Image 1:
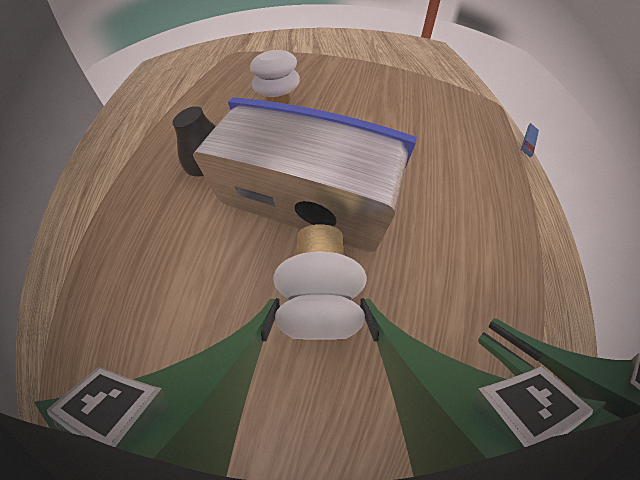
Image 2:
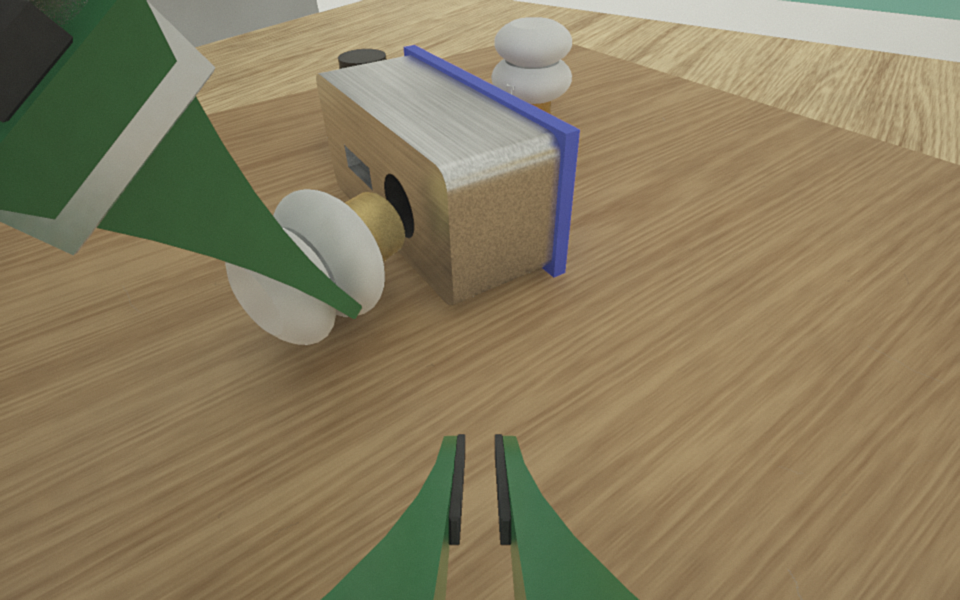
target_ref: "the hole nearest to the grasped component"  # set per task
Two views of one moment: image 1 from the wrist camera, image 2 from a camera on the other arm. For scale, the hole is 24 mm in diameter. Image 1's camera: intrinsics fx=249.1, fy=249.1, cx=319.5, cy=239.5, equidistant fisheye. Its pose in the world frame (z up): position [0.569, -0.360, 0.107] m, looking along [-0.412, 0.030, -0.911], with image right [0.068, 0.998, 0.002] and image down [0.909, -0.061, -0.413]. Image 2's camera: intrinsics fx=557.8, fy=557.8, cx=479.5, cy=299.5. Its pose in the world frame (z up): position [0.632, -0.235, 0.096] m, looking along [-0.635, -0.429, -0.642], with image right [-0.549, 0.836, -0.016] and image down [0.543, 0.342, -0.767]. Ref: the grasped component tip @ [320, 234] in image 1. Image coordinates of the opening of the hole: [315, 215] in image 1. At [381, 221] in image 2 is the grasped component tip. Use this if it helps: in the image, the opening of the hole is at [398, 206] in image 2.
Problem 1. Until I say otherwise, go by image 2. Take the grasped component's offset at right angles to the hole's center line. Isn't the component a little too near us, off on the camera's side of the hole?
Yes

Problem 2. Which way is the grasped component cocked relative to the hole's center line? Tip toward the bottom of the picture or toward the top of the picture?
up

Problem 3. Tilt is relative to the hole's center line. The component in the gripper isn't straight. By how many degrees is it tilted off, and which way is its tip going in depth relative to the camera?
17.0°, tip away from the camera

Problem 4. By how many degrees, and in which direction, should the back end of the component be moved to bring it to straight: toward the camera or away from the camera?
17.0°, away from the camera

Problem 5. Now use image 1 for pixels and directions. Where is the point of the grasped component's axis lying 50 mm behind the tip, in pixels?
[320, 335]

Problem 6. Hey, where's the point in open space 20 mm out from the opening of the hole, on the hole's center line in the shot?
[300, 248]

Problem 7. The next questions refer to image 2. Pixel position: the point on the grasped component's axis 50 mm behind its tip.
[259, 298]

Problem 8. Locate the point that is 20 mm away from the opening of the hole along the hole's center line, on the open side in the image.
[346, 223]

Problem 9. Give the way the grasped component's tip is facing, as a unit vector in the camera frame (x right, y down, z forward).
[0.60, -0.53, 0.60]

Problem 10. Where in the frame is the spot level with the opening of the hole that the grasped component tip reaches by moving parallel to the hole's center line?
[406, 213]

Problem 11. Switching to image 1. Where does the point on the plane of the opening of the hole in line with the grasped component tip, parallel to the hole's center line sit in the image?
[326, 218]

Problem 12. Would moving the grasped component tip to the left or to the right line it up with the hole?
left

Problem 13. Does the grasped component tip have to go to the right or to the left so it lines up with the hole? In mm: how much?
left, 6.1 mm
